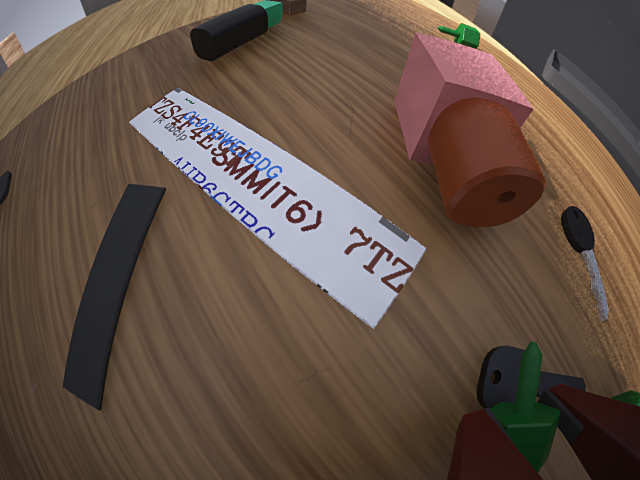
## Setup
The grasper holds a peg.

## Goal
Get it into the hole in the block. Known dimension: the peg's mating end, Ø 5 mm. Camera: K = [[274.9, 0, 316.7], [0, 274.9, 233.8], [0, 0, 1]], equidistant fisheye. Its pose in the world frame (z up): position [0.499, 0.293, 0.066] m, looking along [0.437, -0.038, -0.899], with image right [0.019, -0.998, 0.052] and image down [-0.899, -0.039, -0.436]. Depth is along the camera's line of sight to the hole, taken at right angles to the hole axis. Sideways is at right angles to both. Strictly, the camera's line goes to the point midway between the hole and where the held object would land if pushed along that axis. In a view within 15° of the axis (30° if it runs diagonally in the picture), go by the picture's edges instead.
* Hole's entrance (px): [506, 197]
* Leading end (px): [533, 341]
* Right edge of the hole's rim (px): [515, 193]
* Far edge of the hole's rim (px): [507, 201]
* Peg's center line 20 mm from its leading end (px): [519, 426]
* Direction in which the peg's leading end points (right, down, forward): [0.11, -0.96, 0.26]
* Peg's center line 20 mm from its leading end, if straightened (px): [535, 427]
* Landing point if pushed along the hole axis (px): [502, 198]

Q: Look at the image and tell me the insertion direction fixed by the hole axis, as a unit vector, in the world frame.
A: [1.00, 0.00, 0.00]

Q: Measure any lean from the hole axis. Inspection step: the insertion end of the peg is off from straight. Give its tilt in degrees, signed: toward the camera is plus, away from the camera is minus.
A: 4°

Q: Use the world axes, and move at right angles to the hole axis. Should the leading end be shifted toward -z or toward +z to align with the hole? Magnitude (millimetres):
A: +z, 0.6 mm

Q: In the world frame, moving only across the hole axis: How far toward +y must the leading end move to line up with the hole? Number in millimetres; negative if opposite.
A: -1.1

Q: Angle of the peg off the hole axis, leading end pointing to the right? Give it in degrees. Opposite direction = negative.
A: +11

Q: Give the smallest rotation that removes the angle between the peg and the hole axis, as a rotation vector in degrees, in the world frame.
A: [0, 11, 5]

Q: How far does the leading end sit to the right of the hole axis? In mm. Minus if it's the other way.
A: -1.2

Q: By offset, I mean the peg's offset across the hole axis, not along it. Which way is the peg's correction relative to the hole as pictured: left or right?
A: Right
